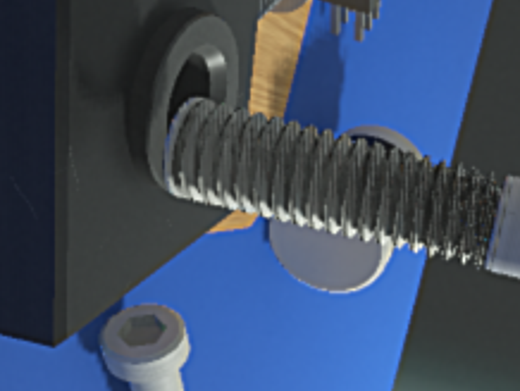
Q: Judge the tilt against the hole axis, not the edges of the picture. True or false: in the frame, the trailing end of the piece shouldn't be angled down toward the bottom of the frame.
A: False

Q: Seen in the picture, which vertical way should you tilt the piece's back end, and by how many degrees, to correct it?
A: Down, 2°

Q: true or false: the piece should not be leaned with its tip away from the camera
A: false

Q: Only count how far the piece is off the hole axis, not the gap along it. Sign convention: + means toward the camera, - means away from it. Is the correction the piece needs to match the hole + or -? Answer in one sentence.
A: The correction is -.

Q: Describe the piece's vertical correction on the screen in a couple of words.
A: Move it up

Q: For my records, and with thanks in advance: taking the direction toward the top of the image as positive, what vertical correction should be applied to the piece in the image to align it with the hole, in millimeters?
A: +6.9 mm

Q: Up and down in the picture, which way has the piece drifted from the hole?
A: Down
